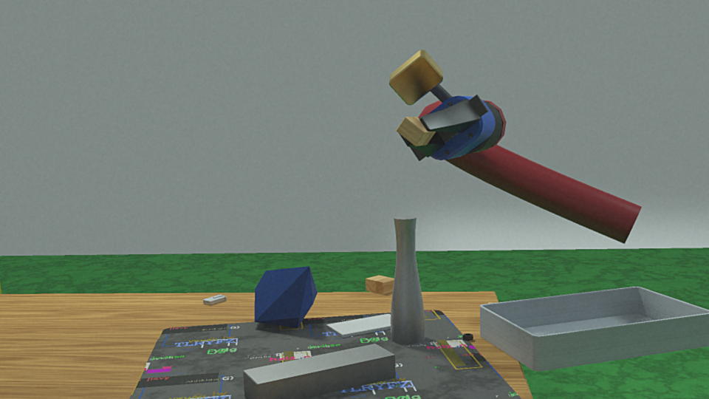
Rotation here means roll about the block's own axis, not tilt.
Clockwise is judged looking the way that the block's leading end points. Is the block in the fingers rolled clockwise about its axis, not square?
Yes

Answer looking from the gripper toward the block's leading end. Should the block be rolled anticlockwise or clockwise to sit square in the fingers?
Anticlockwise
